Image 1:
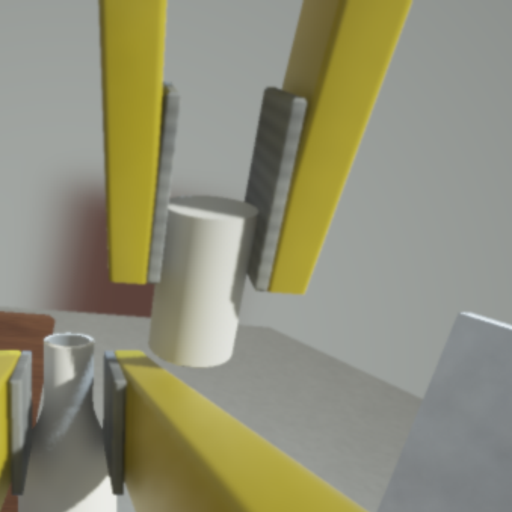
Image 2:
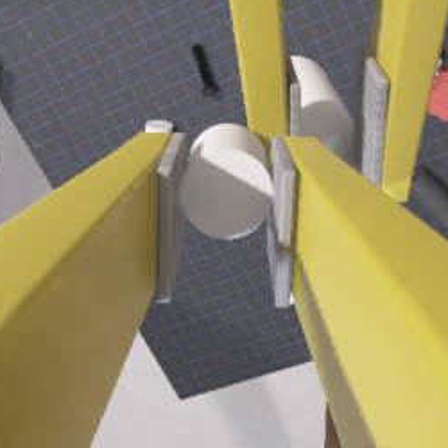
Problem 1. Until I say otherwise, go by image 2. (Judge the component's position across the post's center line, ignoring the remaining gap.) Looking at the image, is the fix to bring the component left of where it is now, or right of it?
The fix is to bring it right.

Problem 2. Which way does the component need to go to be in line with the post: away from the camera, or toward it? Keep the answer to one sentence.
It needs to go away from the camera.

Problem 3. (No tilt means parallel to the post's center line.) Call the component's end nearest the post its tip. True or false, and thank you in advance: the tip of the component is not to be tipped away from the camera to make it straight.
True

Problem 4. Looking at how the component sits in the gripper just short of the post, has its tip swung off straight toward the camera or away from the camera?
Its tip has swung 10° away from the camera.

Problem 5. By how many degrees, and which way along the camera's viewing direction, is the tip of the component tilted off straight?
10° away from the camera
